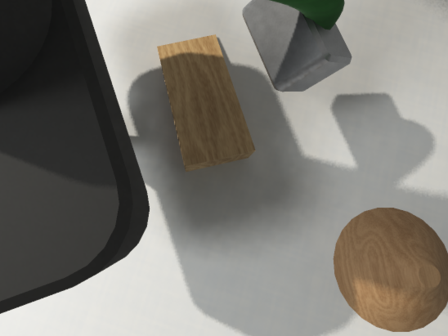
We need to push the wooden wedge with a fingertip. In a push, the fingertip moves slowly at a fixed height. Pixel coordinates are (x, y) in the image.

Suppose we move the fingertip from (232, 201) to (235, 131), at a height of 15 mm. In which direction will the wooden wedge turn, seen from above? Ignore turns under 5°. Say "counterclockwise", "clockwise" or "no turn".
counterclockwise
